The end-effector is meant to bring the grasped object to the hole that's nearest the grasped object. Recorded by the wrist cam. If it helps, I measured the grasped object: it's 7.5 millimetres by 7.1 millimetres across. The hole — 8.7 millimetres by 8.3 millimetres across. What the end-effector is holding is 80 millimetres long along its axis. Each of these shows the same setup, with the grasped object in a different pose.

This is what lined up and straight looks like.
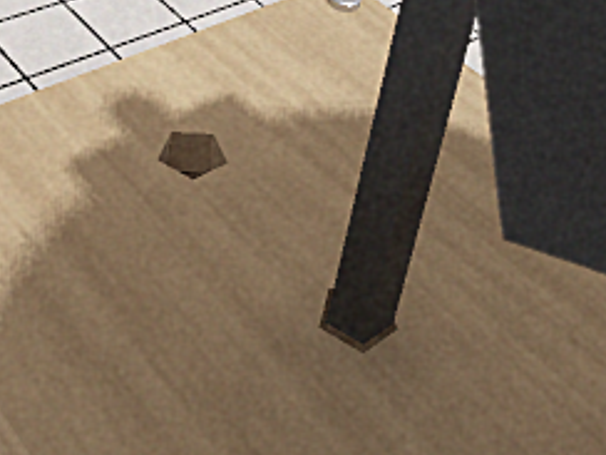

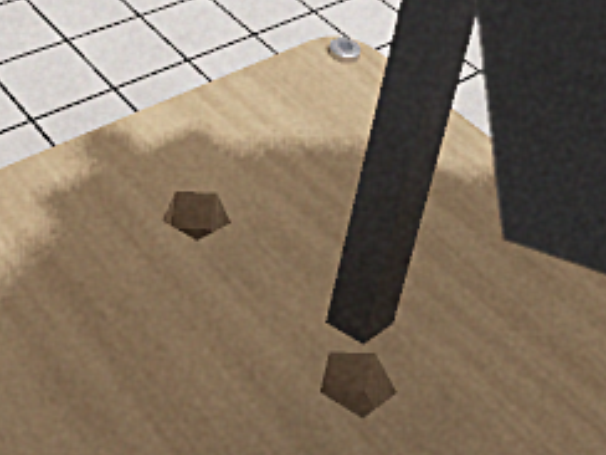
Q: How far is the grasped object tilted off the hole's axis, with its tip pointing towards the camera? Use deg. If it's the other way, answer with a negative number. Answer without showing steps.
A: 0

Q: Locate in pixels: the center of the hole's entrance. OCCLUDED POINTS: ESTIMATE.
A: (356, 381)

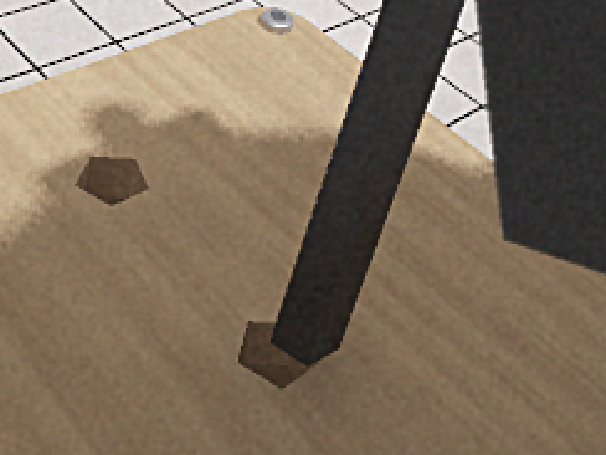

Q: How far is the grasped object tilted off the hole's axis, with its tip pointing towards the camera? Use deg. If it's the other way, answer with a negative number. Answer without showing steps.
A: +3

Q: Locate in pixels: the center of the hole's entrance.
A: (276, 351)

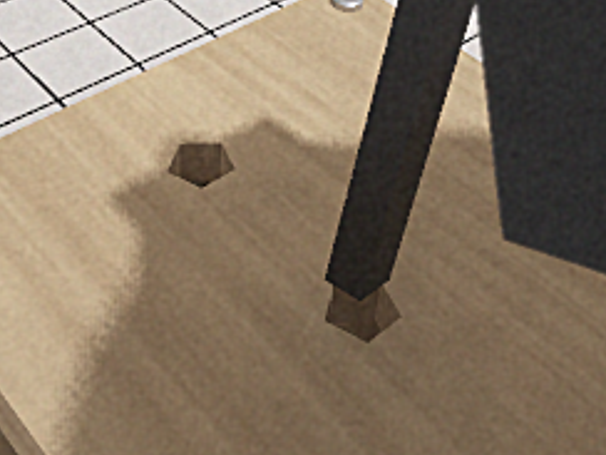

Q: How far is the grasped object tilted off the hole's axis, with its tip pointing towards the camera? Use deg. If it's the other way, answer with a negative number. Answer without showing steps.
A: -5

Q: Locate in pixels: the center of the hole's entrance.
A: (361, 308)

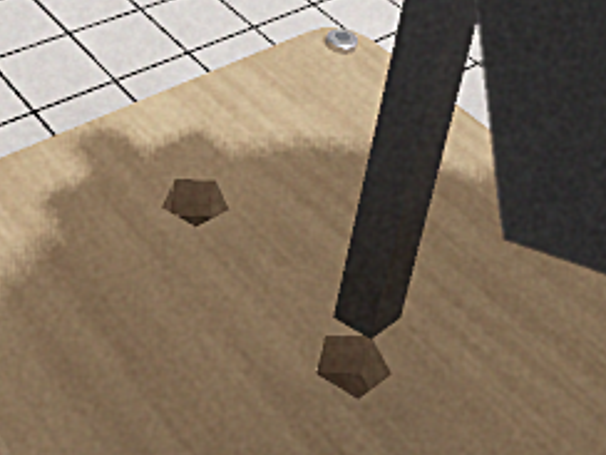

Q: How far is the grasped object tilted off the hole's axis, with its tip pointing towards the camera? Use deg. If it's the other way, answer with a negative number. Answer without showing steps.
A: -1

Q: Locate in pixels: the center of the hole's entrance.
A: (352, 363)

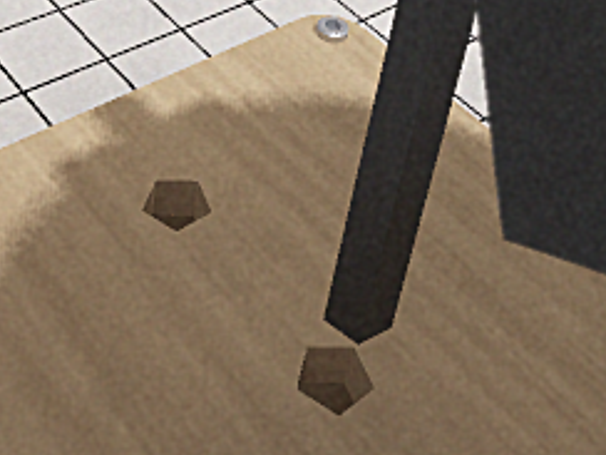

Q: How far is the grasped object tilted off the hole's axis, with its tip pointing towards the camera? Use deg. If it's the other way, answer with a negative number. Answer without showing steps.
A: +3

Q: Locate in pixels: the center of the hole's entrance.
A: (334, 376)

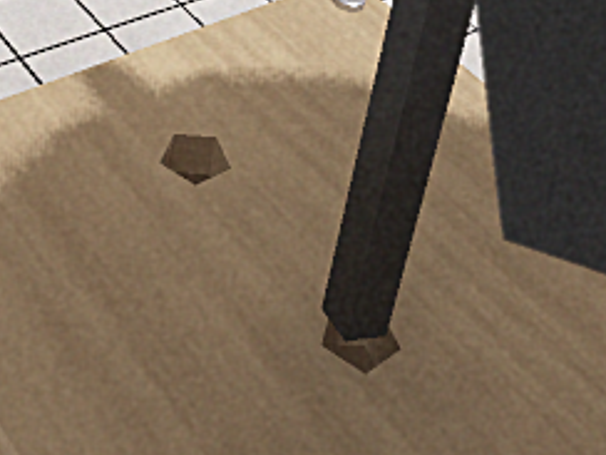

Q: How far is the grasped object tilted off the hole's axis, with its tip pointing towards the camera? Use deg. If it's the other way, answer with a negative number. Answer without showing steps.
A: +1

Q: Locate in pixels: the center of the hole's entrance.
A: (359, 335)
